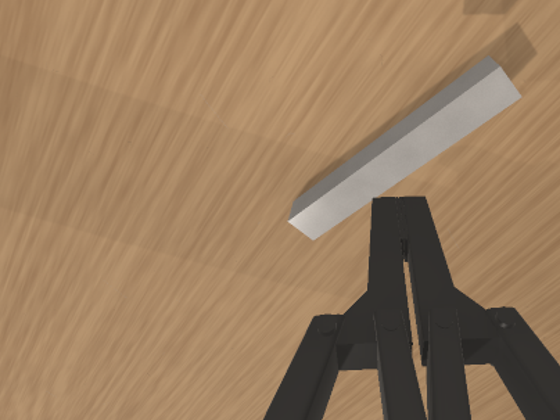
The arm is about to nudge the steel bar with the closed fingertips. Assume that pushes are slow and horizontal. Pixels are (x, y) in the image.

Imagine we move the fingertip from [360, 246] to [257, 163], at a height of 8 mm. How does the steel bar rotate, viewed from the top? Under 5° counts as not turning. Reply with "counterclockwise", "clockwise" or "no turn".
clockwise
